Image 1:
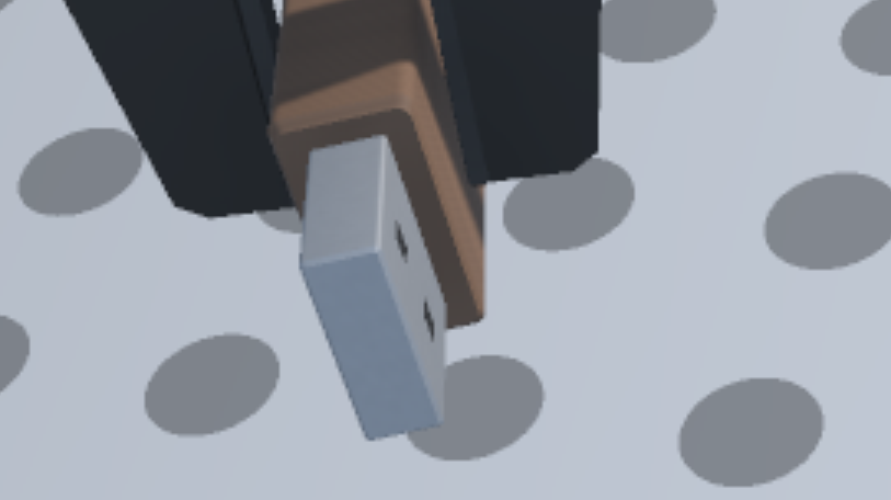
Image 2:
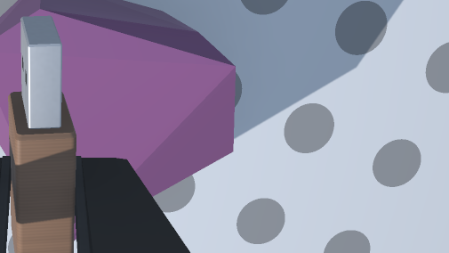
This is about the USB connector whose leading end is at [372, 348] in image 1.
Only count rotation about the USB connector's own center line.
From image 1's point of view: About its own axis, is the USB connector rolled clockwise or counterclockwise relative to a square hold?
counterclockwise
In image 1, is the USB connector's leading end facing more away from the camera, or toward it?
toward
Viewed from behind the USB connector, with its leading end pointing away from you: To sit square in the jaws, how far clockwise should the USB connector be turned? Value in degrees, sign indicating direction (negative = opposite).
-6
